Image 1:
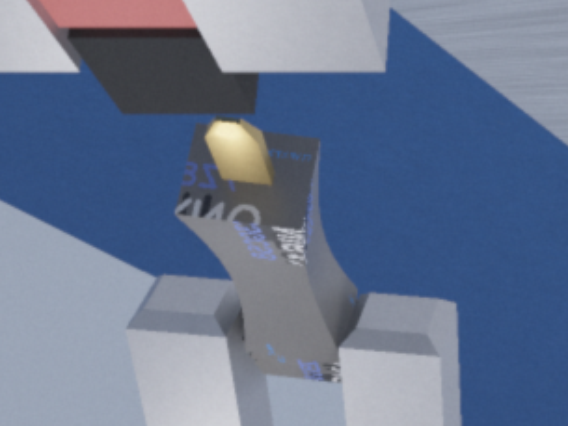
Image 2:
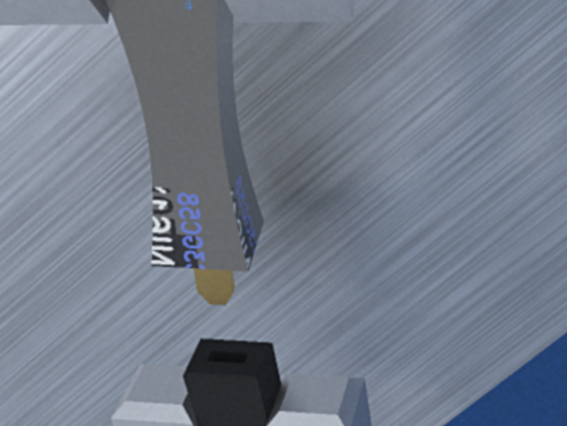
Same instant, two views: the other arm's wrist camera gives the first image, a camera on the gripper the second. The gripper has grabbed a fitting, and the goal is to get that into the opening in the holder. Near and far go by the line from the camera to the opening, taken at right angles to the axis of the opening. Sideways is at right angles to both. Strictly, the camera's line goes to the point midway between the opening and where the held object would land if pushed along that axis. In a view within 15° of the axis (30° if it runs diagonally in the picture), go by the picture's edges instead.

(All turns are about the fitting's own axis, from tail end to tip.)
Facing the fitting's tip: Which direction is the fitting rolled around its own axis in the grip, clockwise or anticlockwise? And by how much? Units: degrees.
0°

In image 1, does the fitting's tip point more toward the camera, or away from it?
Toward
